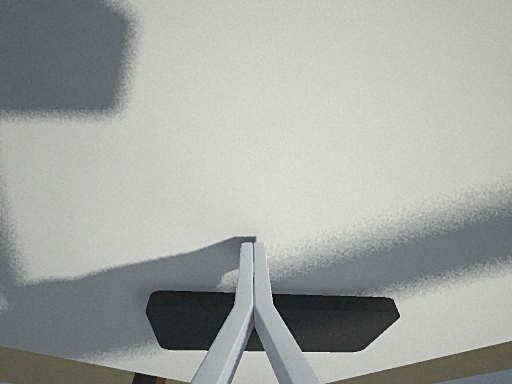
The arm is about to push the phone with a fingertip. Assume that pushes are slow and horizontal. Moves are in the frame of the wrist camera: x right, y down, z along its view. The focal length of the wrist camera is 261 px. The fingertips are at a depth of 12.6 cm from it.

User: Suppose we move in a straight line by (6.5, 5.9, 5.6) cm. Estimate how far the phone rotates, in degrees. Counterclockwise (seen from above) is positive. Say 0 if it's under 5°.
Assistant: -23
